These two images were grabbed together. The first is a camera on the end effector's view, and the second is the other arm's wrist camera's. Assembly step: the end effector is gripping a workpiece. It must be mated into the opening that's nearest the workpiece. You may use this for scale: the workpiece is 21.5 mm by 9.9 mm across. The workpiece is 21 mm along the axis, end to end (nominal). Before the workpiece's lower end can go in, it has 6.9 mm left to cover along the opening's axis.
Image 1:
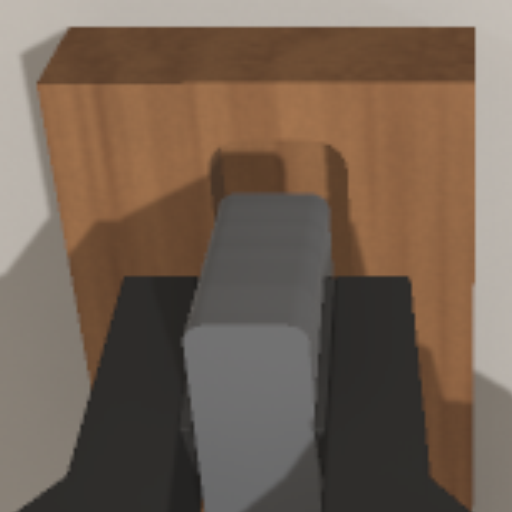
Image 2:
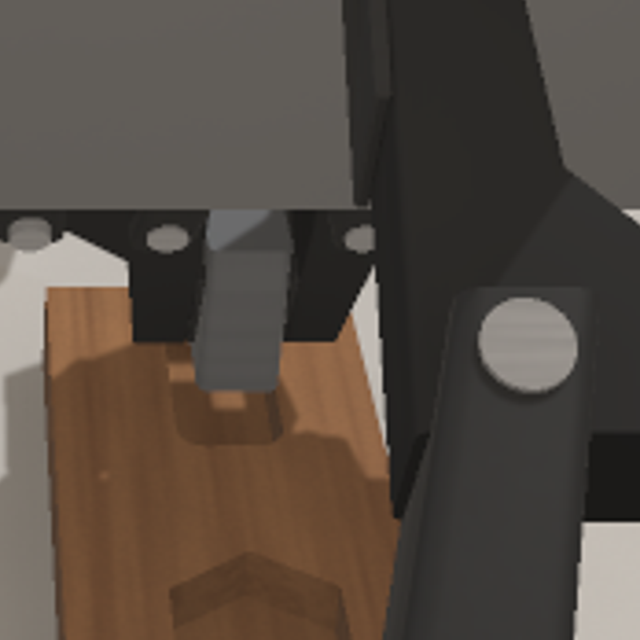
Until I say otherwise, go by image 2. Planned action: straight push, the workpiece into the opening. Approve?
Yes. It's lined up and straight, so slide it straight in.
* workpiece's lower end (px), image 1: (281, 294)
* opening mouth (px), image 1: (284, 253)
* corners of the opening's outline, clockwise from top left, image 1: (205, 140), (346, 140), (356, 356), (229, 356)
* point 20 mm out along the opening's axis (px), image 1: (260, 379)
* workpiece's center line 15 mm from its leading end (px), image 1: (262, 393)
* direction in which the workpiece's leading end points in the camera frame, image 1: [0.01, -0.55, 0.83]
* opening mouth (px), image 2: (221, 377)
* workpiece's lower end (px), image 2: (228, 334)
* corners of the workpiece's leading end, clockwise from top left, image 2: (180, 279), (257, 280), (279, 392), (197, 392)
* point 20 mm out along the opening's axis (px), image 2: (232, 248)
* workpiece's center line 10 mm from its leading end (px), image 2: (234, 268)
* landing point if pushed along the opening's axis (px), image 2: (224, 377)
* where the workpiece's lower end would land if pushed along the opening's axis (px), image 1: (288, 254)
